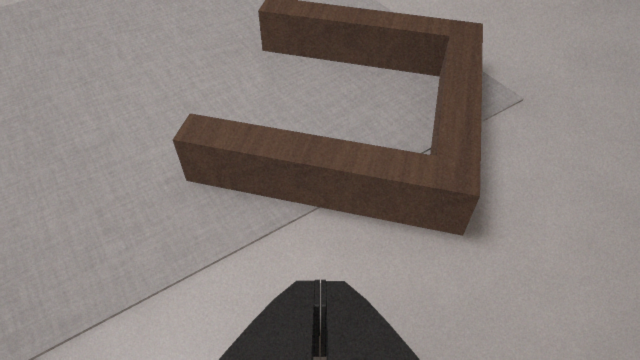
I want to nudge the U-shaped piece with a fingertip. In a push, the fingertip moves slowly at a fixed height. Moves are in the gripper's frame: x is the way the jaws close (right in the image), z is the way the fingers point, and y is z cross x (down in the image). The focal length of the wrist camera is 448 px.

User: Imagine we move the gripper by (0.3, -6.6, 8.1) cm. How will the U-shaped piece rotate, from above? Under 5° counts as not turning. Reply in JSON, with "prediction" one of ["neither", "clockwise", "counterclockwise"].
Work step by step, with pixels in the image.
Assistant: The push goes from (320, 302) to (328, 102).
In the image, it goes mostly up.
The center of mass is at (376, 99).
The push's line passes left of the center of mass.
Pushing up, left of the center of mass, turns it clockwise.
Answer: {"prediction": "clockwise"}

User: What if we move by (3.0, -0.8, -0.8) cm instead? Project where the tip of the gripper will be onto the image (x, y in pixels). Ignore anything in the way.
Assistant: (415, 290)

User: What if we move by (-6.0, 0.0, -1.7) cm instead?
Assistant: (120, 325)

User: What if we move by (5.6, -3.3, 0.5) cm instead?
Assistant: (489, 205)

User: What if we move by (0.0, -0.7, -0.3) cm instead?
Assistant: (320, 284)
